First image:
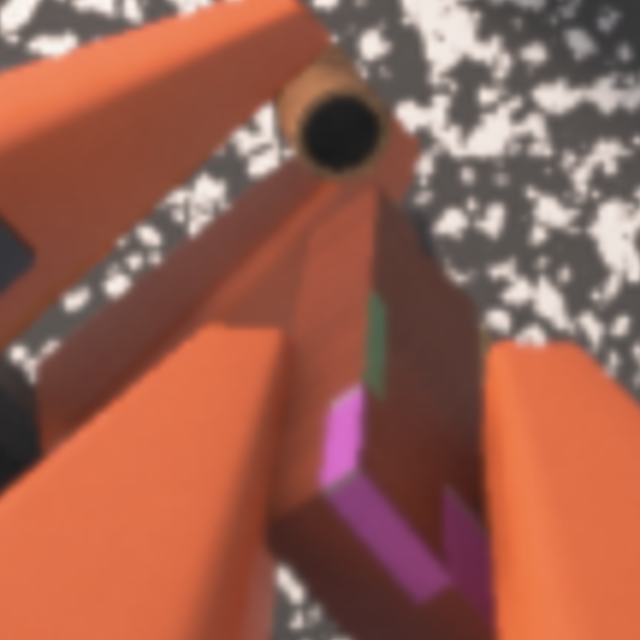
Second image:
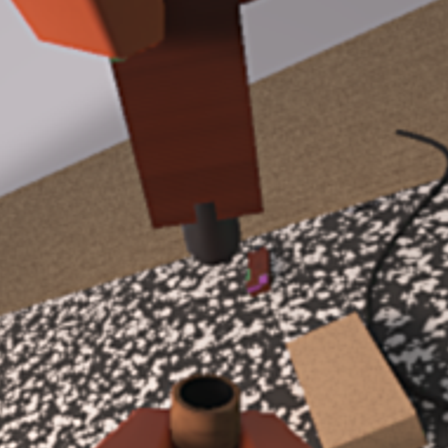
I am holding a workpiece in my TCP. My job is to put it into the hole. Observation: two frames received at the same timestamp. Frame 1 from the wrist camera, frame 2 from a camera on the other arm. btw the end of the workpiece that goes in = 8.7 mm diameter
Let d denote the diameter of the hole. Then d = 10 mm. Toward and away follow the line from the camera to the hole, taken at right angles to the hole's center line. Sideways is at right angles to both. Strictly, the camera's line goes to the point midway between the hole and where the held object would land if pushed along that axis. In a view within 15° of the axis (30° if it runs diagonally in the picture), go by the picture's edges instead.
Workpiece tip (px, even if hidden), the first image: x=395, y=234
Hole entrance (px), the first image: x=342, y=134
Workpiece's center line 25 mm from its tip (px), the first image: x=391, y=348
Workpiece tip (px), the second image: x=216, y=254
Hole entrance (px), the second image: x=206, y=392
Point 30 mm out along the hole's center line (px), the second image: x=209, y=234
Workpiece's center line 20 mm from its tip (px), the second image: x=193, y=133
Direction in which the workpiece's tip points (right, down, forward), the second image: [0.18, 0.79, 0.58]
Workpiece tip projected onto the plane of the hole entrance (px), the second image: x=212, y=395
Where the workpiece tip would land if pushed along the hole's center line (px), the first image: x=341, y=144
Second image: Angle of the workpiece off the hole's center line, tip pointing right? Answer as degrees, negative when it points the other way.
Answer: 10
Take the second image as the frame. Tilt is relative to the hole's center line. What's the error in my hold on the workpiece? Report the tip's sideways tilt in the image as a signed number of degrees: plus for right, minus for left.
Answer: 10°
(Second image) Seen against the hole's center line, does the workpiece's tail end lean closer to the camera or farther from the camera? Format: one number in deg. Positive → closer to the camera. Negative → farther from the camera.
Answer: 11
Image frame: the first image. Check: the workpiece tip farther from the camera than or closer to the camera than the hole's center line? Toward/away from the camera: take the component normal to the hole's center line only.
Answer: Farther
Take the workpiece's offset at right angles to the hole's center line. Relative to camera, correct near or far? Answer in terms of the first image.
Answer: Near
